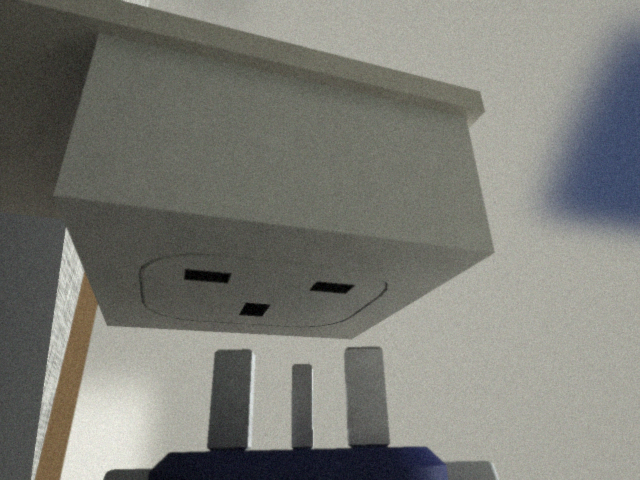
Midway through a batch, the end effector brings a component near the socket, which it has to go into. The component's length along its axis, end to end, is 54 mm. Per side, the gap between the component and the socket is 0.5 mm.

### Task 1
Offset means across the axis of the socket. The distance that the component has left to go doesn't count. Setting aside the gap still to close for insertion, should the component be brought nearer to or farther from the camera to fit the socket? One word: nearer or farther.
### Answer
nearer
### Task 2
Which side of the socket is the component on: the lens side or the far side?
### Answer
the far side
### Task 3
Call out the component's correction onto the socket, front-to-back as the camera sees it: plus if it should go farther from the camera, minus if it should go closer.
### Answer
-4.7 mm
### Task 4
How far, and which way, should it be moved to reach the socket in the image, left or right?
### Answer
7.9 mm left
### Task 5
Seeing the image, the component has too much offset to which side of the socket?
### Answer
The right
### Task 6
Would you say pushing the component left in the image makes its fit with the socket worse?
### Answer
No
